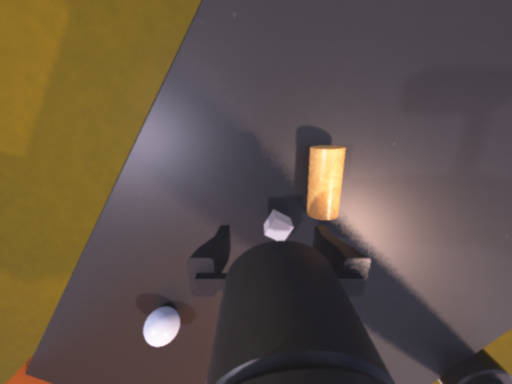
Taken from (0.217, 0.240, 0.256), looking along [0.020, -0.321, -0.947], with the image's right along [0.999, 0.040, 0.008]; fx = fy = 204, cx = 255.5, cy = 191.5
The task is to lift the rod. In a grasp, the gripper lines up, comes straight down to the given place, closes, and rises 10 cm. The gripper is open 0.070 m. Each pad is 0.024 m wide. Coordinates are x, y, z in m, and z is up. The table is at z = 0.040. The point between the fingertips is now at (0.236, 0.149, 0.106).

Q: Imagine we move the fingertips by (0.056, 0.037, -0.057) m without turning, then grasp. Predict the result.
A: It's held firmly, and lifts cleanly.
